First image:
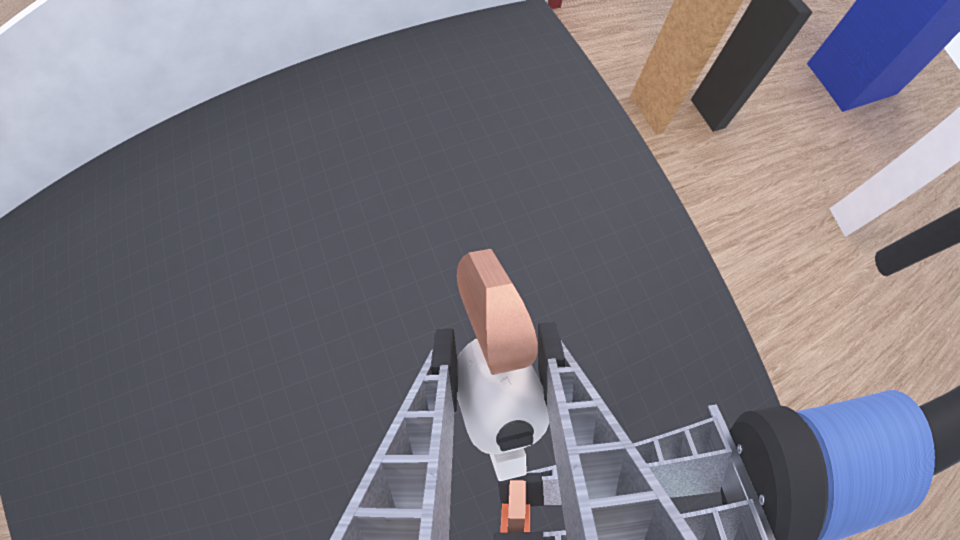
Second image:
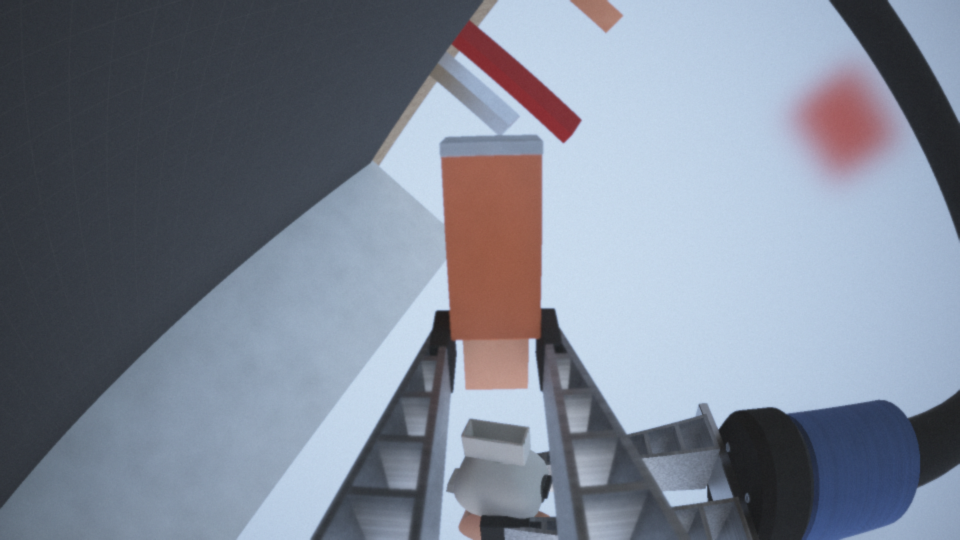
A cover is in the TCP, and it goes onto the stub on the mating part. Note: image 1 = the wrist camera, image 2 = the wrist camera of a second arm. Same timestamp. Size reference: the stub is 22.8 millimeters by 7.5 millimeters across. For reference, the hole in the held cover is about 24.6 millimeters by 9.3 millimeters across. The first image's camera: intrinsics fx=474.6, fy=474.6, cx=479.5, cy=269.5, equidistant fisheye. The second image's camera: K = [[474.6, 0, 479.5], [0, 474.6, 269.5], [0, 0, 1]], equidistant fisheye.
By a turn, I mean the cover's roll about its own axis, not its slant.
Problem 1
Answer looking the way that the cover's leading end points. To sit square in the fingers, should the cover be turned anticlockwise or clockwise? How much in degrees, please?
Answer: Clockwise, 13°
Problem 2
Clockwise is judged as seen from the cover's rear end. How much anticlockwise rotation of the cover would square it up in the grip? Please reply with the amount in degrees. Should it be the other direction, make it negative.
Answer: -13
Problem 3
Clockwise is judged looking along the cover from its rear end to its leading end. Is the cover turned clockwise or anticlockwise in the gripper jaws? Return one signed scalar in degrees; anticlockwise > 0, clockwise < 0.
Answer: +13
